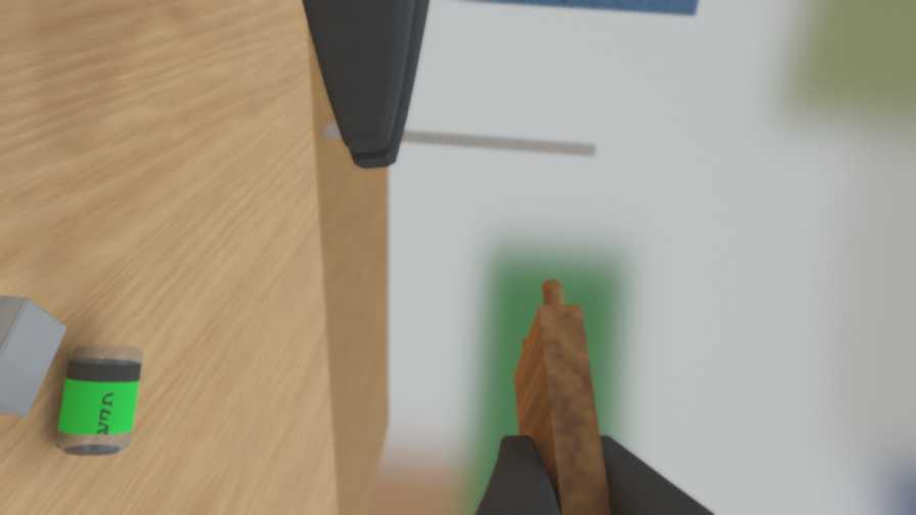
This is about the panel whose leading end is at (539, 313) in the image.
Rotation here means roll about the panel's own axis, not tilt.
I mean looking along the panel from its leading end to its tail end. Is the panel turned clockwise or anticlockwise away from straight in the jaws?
anticlockwise
